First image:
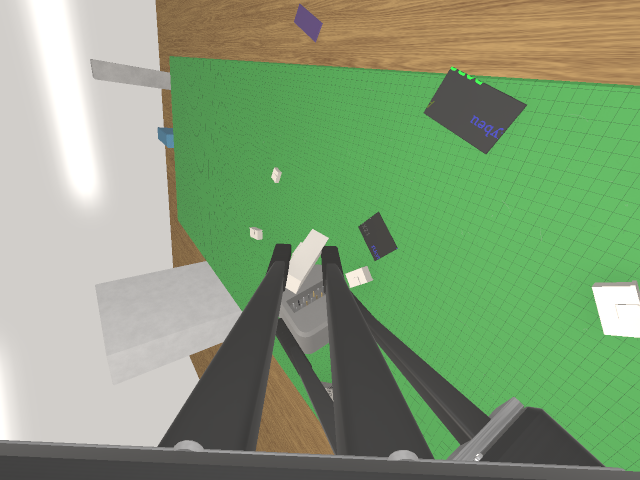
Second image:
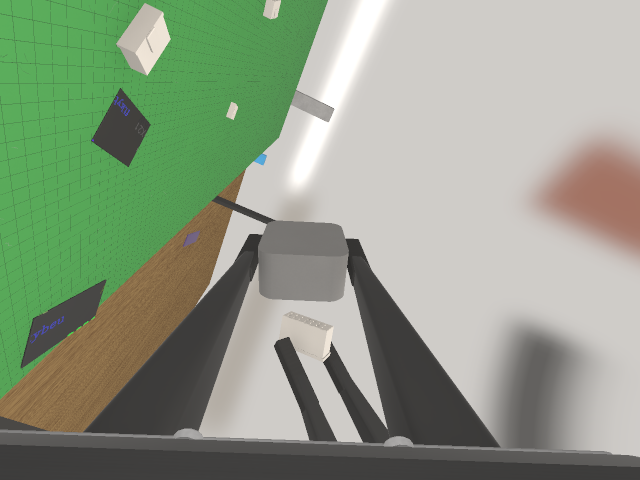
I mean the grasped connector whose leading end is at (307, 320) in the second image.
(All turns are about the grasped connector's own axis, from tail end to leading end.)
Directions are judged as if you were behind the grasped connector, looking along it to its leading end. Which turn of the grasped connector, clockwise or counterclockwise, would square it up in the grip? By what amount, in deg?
counterclockwise, 27 degrees
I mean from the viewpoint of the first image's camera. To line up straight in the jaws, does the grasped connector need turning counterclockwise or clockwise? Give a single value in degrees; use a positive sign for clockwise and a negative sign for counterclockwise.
-27
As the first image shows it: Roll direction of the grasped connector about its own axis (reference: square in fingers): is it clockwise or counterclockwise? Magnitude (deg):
clockwise, 27 degrees
